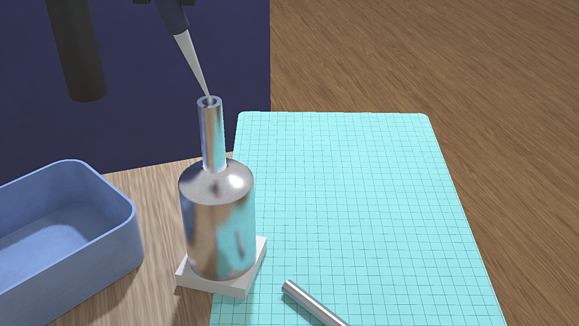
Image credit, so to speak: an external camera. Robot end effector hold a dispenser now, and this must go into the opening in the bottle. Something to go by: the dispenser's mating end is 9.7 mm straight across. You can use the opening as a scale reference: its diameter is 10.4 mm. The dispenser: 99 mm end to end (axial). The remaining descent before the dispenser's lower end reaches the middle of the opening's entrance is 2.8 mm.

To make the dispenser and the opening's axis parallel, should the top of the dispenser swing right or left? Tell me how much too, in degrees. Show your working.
Tip at (208,97)
50 mm back along its center line: (181,34)
If it were straight, that would be at (202,27)
The difference has a component of 22.2 px left
At about 1.65 px/mm, that's 22.2 / 1.65 = 13.5 mm
Its top leans asin(13.5 / 50) = 16° that way, so its tip points right
So: Right, 16°
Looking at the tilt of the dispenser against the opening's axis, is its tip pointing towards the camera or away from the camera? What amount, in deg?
Away, 5°
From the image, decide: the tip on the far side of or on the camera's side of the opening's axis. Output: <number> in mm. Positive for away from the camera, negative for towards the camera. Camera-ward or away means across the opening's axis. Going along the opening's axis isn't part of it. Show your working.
Tip at (208,97), opening at (209,101)
Gap along the axis ≈ 2.8 mm
Pushed straight in, it lands at (209,101)
Its miss has a component of 0.0 px away from the camera
Scale that way ≈ 0.75 px/mm
Offset = 0.0 / 0.75 = 0.0 mm
So: 0.0
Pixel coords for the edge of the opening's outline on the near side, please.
(209,105)
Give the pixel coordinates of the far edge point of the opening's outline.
(209,97)
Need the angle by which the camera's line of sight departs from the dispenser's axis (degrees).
57°
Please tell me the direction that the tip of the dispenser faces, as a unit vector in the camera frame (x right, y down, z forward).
[0.24, 0.70, 0.68]
